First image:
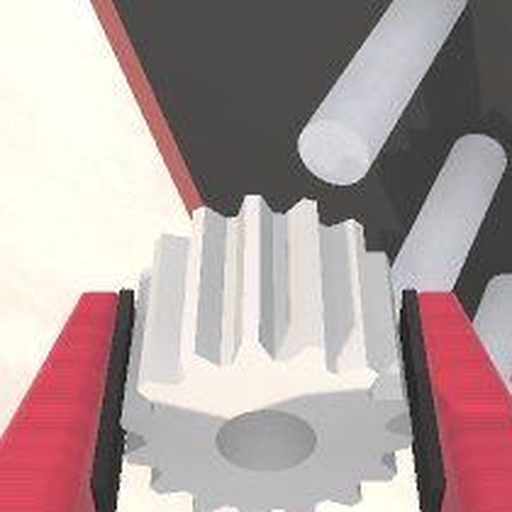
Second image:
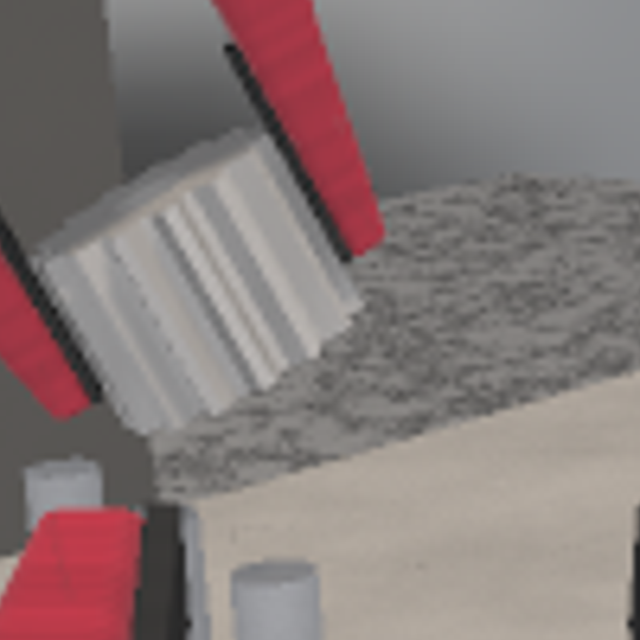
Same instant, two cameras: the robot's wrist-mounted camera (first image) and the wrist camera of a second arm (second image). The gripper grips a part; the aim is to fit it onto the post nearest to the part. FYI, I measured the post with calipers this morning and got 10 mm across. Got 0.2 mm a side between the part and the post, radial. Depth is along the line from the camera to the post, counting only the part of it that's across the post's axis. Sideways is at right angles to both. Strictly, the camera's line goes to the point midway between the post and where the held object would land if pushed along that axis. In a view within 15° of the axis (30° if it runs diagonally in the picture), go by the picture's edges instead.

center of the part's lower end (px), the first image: (266, 294)
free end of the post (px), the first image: (333, 153)
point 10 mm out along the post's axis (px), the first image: (304, 198)
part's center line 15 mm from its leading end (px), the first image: (266, 391)
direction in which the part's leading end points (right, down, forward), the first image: [0.00, -0.69, 0.72]
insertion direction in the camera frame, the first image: [0.40, -0.65, 0.64]
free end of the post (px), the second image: (273, 572)
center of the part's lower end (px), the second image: (245, 363)
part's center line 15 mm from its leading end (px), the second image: (179, 247)
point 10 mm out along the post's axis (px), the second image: (265, 486)
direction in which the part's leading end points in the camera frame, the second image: [0.46, 0.83, 0.31]
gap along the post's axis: 23.2 mm
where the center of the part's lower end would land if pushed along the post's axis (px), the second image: (264, 562)
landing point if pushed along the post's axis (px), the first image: (336, 181)
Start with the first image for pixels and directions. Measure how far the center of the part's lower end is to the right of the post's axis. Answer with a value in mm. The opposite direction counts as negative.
2.3
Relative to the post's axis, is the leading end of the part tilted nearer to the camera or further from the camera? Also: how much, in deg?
further, 11 degrees
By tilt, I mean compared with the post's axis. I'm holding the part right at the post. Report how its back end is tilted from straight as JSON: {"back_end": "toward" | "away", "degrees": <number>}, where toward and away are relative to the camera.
{"back_end": "toward", "degrees": 11}
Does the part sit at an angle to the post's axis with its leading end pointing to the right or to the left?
left
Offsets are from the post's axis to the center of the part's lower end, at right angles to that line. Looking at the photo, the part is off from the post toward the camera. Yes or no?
No
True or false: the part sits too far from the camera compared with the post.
True
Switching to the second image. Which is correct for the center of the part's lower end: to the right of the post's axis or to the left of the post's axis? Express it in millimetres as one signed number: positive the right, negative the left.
-1.0
